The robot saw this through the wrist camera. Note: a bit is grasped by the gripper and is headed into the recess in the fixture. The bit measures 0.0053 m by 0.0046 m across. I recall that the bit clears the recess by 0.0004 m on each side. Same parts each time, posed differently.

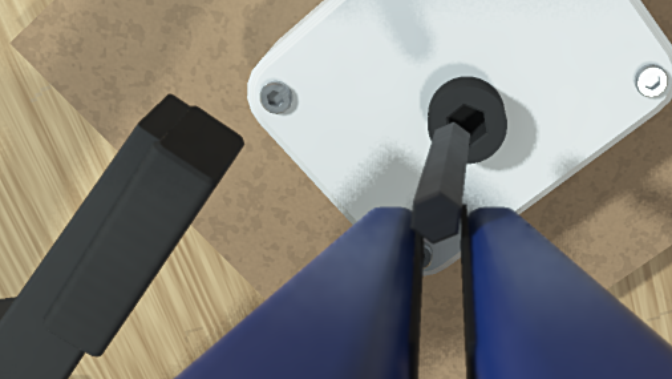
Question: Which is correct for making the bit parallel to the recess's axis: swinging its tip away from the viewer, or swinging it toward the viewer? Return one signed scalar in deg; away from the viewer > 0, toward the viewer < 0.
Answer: -6
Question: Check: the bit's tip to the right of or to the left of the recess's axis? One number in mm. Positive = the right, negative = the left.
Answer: -2.3
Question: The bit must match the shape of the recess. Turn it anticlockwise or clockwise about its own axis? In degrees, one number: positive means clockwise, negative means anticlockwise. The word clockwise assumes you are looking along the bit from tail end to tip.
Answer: -15
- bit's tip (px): x=451, y=141

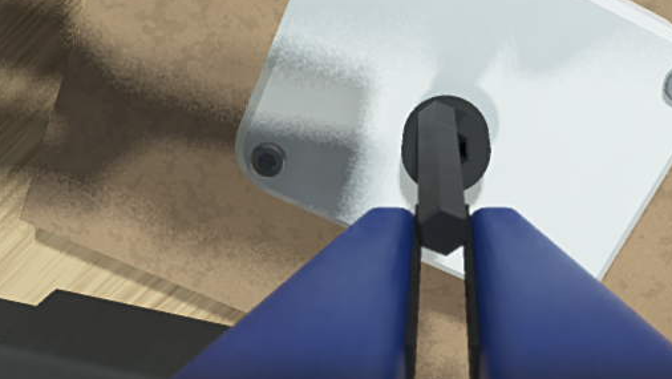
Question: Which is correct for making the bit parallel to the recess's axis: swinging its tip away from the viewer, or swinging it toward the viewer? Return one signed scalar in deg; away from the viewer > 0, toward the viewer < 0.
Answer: 1
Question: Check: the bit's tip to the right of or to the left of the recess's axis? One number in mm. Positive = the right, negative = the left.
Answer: -1.1
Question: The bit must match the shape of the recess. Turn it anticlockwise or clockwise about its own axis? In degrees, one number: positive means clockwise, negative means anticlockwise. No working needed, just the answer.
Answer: 2
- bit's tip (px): x=437, y=119

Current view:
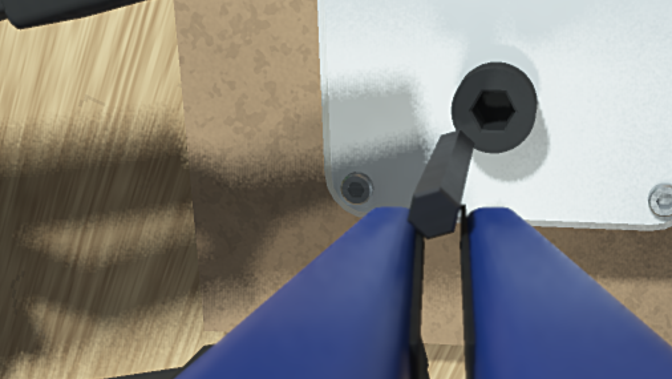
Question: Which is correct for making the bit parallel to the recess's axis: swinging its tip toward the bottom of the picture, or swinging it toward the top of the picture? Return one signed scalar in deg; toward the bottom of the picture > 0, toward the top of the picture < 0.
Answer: -3
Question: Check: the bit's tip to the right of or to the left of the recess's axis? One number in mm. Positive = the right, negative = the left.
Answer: -4.3
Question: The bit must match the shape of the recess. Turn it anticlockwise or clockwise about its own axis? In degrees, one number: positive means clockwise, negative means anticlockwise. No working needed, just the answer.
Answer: 17
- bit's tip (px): x=455, y=148
